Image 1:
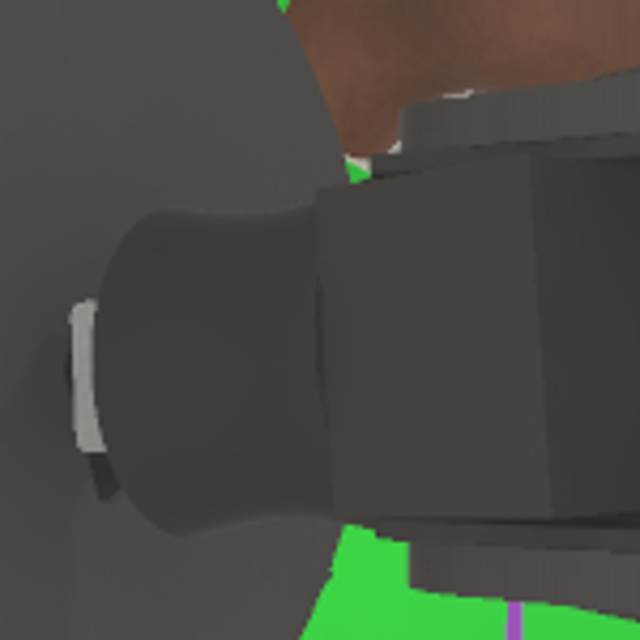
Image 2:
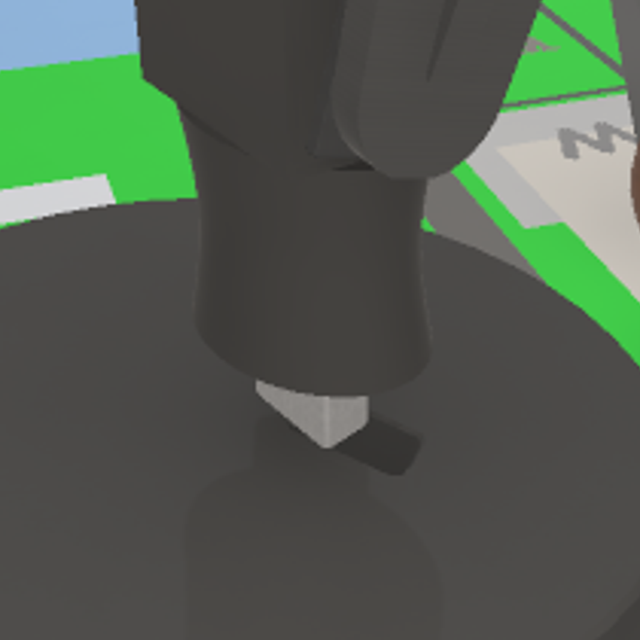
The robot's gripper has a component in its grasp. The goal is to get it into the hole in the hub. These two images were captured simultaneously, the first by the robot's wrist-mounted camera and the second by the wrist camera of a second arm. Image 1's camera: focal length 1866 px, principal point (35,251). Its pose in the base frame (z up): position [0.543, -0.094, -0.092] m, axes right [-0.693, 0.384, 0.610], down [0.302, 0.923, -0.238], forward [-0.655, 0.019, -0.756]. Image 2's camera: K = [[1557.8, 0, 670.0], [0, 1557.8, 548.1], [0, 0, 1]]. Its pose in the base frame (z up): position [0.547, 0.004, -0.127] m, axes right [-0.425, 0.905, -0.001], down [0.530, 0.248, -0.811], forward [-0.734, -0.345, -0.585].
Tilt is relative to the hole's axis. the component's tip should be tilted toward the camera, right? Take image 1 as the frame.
yes
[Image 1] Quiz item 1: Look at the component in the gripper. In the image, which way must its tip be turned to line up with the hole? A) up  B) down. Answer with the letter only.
A
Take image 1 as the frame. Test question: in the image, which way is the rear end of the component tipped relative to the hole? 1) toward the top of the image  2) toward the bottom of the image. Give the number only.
1
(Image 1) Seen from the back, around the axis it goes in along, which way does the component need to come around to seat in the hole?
Counterclockwise
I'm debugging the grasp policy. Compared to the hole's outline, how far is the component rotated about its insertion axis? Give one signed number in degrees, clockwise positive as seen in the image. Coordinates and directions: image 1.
20°
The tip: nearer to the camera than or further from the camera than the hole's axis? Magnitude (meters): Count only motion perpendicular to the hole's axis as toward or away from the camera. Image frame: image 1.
0.0031 m nearer
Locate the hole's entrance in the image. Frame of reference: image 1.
(111,418)
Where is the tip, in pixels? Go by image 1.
(100,377)
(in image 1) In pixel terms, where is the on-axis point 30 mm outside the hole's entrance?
(417,424)
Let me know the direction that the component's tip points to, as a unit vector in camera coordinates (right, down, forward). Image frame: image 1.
[-0.65, 0.10, 0.75]
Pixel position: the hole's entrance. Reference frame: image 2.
(361,433)
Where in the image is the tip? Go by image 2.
(315,410)
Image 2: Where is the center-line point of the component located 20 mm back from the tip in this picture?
(309,221)
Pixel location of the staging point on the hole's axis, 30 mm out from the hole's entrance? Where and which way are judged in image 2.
(378,147)
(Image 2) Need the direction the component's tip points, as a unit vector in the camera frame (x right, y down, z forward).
[-0.12, 0.76, 0.63]
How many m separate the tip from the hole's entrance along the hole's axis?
0.0018 m
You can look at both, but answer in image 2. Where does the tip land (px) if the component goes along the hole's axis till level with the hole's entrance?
(314,425)
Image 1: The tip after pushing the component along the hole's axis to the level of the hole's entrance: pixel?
(84,377)
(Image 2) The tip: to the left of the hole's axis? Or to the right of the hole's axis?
left
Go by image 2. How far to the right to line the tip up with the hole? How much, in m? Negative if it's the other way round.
0.0044
